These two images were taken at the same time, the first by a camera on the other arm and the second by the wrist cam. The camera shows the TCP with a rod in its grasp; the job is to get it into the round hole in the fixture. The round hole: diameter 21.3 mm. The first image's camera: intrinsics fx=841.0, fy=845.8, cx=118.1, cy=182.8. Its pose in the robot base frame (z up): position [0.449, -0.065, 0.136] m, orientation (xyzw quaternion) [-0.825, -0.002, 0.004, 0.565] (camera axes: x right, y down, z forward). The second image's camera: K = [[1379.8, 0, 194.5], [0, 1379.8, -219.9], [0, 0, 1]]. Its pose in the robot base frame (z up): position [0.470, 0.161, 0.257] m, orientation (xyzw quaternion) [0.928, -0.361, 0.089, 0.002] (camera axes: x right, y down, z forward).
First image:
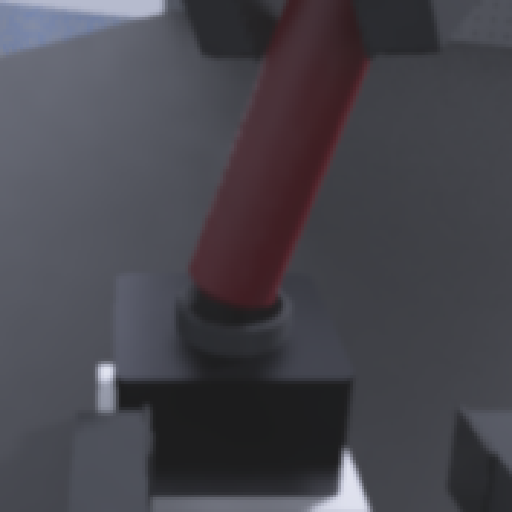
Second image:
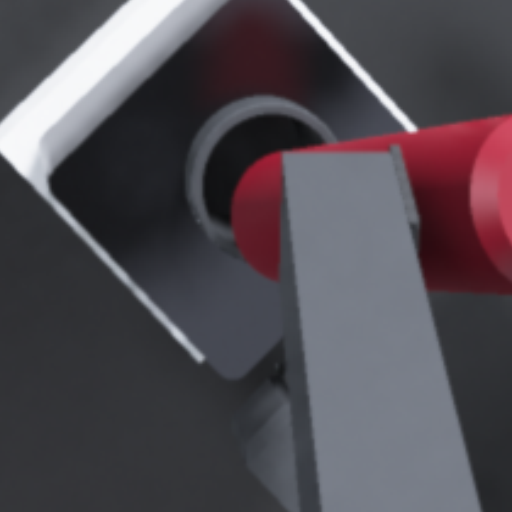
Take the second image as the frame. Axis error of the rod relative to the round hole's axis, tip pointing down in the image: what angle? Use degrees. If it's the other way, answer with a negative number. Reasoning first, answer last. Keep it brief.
Tip at (284, 217)
50 mm back along its center line: (454, 207)
If it were straight, that would be at (385, 326)
The difference has a component of 109.2 px up in the image
At about 8.82 px/mm, that's 109.2 / 8.82 = 12.4 mm
Its back end leans asin(12.4 / 50) = 14° that way, so its tip points down in the image
So: 14

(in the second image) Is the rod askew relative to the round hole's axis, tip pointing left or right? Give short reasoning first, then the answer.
Tip at (284, 217)
50 mm back along its center line: (454, 207)
If it were straight, that would be at (385, 326)
The difference has a component of 76.9 px right
At about 8.29 px/mm, that's 76.9 / 8.29 = 9.3 mm
Its back end leans asin(9.3 / 50) = 11° that way, so its tip points left
So: Left

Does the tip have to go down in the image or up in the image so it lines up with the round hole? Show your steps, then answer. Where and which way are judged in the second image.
Tip at (284, 217), round hole at (270, 183)
Gap along the axis ≈ 4.1 mm
Pushed straight in, it lands at (278, 210)
Its miss has a component of 26.9 px down in the image
Scale that way ≈ 6.66 px/mm
Offset = 26.9 / 6.66 = 4.0 mm
So: Up
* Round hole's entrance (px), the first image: (233, 300)
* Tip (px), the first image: (227, 291)
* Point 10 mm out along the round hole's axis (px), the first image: (235, 258)
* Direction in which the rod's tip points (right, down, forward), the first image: [-0.30, 0.91, 0.29]
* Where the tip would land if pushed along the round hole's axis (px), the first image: (226, 309)
